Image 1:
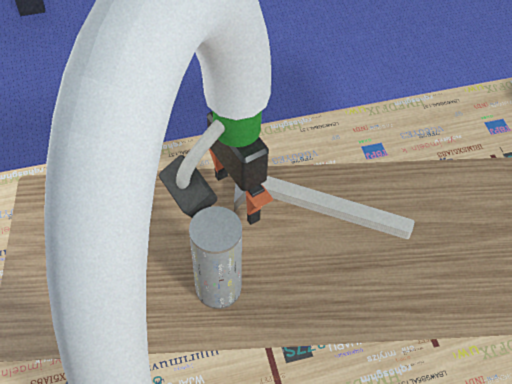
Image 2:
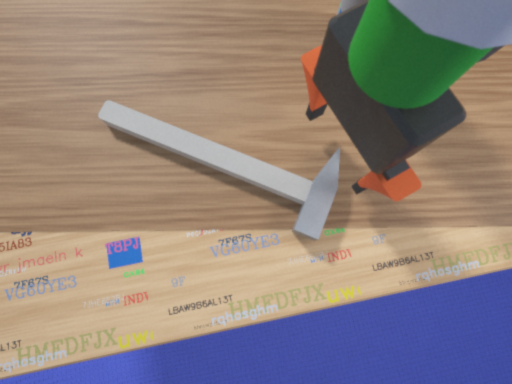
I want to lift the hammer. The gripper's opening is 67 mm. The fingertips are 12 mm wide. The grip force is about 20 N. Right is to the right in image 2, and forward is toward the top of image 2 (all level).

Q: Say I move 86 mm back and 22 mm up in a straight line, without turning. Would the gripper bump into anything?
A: No
